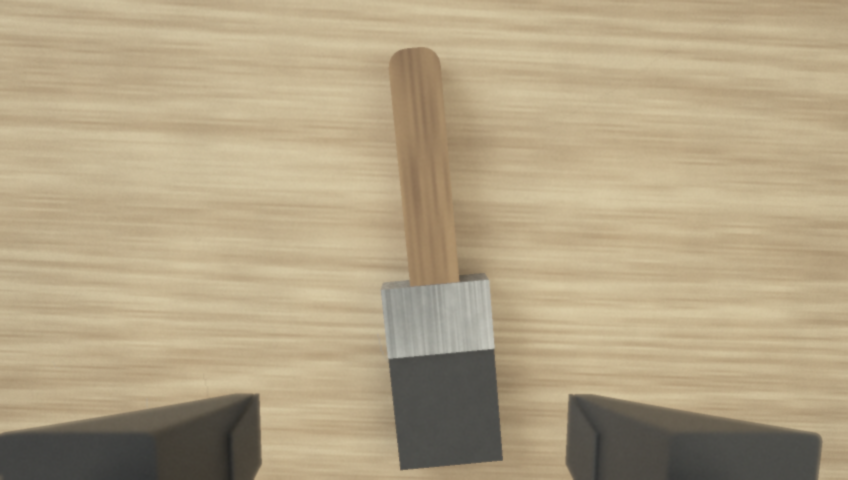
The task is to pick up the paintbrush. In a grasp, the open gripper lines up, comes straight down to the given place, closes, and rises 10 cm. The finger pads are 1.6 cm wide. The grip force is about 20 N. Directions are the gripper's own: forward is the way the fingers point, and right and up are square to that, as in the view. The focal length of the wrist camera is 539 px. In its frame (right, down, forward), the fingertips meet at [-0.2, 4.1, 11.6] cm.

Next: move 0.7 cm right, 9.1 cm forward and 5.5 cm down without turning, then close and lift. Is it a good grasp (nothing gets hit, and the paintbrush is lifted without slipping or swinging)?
Yes.

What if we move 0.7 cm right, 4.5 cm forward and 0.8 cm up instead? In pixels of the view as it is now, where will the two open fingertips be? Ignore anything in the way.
[326, 329] and [549, 329]

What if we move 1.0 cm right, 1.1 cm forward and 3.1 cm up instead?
[313, 279] and [602, 280]

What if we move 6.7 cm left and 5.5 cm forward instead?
[96, 344] and [306, 344]

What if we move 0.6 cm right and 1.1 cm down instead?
[291, 477] and [592, 477]
